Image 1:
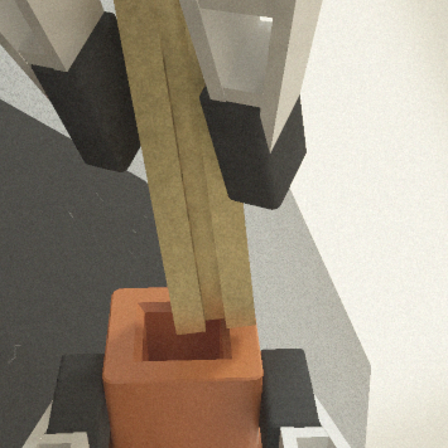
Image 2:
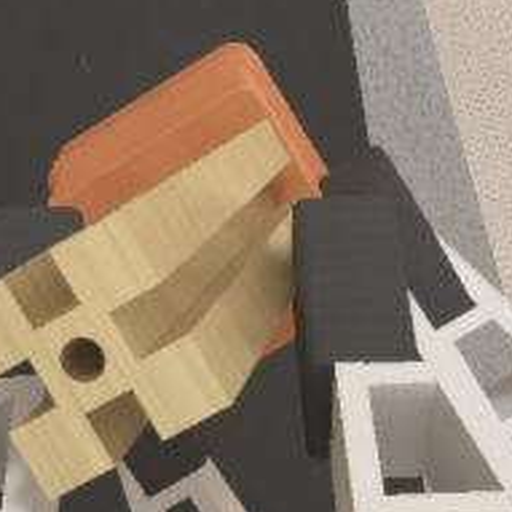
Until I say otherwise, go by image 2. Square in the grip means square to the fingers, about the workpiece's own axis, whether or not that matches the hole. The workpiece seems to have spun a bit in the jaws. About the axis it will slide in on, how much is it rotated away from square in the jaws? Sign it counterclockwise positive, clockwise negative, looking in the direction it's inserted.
29°
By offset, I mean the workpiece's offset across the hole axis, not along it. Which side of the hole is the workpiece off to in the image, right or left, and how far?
Right, 4 mm
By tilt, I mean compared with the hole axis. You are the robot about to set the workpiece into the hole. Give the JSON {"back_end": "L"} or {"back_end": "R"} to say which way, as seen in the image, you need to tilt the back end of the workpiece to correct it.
{"back_end": "R"}
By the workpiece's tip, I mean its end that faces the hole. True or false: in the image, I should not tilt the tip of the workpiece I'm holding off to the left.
False
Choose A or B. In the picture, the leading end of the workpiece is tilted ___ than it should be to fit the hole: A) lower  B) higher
A
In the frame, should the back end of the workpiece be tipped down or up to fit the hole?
down
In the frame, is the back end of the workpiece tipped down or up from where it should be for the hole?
up
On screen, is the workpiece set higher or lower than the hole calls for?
higher
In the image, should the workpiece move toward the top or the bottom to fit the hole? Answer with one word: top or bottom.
bottom
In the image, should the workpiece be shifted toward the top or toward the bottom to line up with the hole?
Toward the bottom
